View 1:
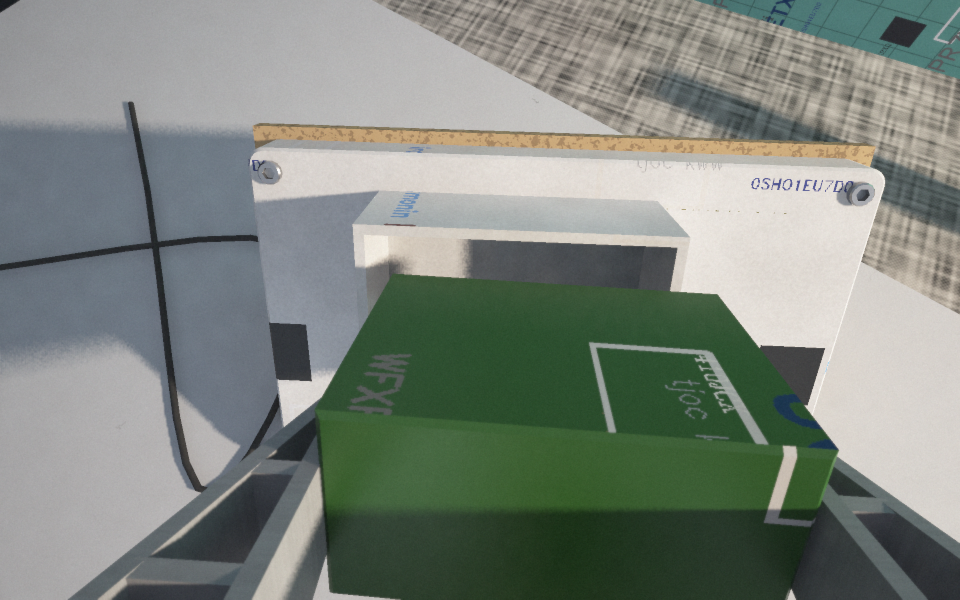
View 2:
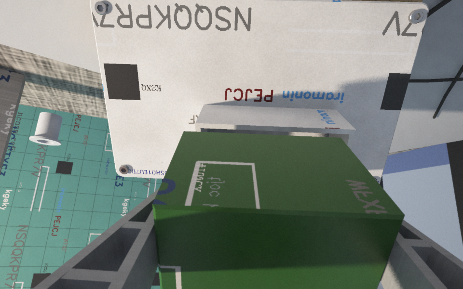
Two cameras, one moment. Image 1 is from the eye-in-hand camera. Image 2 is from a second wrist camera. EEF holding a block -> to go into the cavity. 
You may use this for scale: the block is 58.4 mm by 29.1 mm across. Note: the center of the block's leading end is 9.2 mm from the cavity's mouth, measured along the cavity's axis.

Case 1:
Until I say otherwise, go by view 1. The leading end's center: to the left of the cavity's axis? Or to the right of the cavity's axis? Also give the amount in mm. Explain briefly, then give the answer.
Leading end at [545, 352], cavity at [514, 313]
Gap along the axis ≈ 9.2 mm
Pushed straight in, it lands at [542, 330]
Its miss has a component of 26.4 px to the right
Scale that way ≈ 4.91 px/mm
Offset = 26.4 / 4.91 = 5.4 mm
Answer: right, 5.4 mm

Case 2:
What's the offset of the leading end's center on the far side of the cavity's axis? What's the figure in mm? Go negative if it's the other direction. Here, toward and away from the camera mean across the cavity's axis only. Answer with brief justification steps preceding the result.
View 1: leading end at [545, 352], cavity at [514, 313]
View 2: leading end at [258, 167], cavity at [271, 164]
Let g be the gap along the axis, d the offset away from view 1's camera, and s the offset to the right in view 1
s ≈ 5.4 mm
In view 1 it looks 7.6 mm out along the axis: 0.43 g + 0.9 d - 0.05 s = 7.6
In view 2 it looks 0.2 mm out along the axis: 0.48 g - 0.87 d - 0.1 s = 0.2
Solving: g = 9.3 mm, d = 4.3 mm
Answer: 4.3

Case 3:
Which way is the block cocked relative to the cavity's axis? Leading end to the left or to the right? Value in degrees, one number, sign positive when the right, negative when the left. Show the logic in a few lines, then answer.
Leading end at [545, 352]
30 mm back along its center line: [552, 451]
If it were straight, that would be at [558, 454]
The difference has a component of 5.4 px to the left
At about 6.94 px/mm, that's 5.4 / 6.94 = 0.8 mm
Its back end leans asin(0.8 / 30) = 2° that way, so its leading end points to the right
Answer: 2

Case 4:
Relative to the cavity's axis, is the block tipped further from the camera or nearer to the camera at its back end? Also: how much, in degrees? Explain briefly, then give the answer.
If it were straight, the block would be seen about 30° from end-on
It's seen about 28° from end-on
Its back end leans 30 - 28 = 2° nearer to the camera, so its leading end points further from the camera
Answer: nearer, 2°
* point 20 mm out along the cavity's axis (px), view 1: [516, 363]
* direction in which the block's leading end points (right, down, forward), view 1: [0.08, -0.39, 0.92]
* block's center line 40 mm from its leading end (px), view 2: [269, 241]
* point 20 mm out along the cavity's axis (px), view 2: [275, 190]
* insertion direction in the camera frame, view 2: [0.05, -0.41, 0.91]
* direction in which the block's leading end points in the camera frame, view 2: [0.02, -0.43, 0.90]
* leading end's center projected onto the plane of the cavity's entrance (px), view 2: [257, 156]

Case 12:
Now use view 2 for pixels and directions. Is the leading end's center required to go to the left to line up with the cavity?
no

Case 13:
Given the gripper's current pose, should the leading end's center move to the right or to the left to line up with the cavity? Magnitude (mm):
right, 5.1 mm
